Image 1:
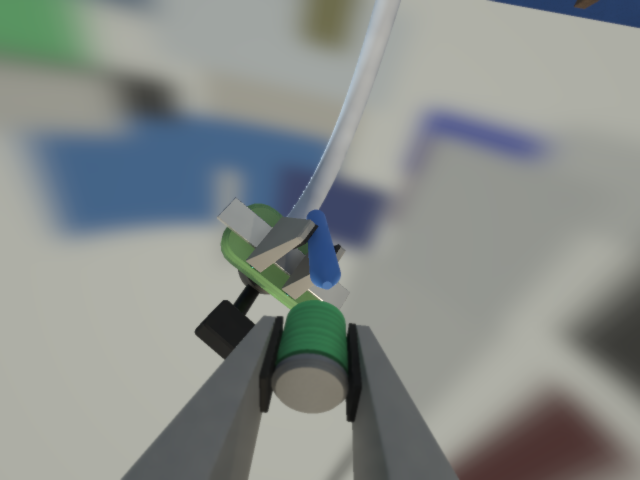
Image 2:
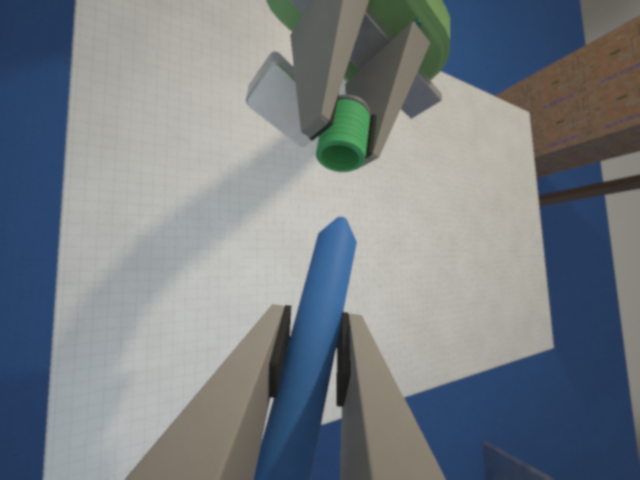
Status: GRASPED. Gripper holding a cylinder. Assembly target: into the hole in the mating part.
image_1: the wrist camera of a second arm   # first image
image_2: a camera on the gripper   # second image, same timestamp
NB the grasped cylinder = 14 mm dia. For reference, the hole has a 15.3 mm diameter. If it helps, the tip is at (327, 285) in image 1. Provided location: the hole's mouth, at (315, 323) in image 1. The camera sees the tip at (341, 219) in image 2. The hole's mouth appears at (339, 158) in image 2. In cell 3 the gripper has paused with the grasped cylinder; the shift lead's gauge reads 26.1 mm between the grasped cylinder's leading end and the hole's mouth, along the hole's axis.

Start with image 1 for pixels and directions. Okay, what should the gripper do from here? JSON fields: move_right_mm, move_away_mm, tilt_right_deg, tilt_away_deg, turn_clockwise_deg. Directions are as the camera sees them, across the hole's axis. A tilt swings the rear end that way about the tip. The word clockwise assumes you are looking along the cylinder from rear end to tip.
{"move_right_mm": -3.3, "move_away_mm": -2.6, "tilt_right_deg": 7, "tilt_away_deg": -1, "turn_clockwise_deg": 0}
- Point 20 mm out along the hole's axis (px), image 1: (319, 288)
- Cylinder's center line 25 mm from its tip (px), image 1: (322, 258)
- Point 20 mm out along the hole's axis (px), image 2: (332, 202)
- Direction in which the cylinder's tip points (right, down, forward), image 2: [0.24, -0.88, 0.42]
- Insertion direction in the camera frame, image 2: [0.16, -0.93, 0.34]
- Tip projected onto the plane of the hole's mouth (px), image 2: (350, 159)
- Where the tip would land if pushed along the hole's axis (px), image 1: (325, 330)

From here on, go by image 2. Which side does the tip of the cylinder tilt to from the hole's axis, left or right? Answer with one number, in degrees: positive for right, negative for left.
+4.5

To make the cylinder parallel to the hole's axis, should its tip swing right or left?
Left

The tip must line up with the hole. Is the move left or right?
Left

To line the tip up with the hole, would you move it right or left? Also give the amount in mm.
Left, 4.2 mm
